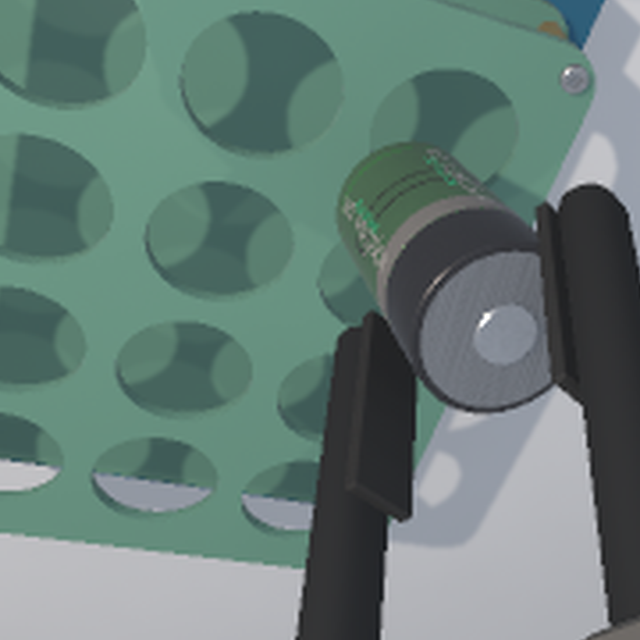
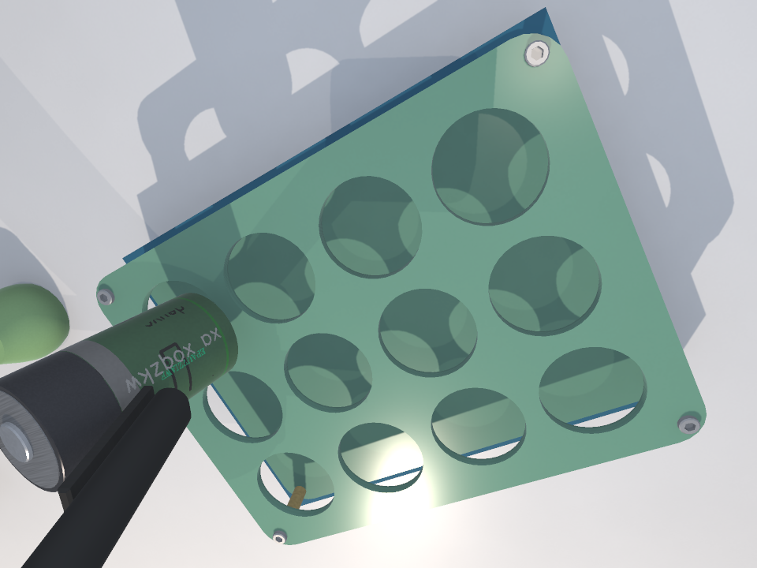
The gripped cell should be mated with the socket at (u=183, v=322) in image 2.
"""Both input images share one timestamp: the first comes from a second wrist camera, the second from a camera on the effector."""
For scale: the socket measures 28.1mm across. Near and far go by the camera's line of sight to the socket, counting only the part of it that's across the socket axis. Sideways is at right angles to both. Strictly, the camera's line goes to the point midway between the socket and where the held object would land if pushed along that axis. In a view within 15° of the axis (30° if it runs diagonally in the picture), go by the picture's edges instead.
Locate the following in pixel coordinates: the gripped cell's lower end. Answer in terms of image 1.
(406, 209)
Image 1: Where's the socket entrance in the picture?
(444, 139)
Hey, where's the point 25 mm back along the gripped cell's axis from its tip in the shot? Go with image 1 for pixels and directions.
(447, 261)
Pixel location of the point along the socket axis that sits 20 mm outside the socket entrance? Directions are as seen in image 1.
(458, 194)
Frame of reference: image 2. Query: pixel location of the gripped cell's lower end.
(204, 334)
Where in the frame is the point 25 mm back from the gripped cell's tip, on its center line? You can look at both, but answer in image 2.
(128, 377)
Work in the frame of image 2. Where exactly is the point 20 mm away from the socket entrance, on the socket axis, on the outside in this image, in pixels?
(142, 354)
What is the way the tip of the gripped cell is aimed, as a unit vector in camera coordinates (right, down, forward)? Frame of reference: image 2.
[0.44, -0.34, 0.83]
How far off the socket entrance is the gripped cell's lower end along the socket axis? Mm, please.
8.8 mm
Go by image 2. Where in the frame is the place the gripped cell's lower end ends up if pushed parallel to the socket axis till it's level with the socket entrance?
(218, 321)
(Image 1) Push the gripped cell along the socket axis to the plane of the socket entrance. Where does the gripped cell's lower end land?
(402, 185)
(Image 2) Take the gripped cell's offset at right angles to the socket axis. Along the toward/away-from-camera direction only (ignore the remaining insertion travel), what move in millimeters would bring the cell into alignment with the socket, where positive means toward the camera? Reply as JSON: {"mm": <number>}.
{"mm": -10.5}
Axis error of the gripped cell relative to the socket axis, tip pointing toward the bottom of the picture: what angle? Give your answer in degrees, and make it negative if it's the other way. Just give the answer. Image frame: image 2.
9
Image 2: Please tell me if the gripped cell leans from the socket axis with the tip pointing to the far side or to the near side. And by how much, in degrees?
13° to the near side
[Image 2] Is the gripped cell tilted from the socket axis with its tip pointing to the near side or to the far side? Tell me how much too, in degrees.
13° to the near side
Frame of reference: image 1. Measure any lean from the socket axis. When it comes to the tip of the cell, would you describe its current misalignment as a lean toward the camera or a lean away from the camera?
Away
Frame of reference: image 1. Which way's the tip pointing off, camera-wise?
Away from the camera.
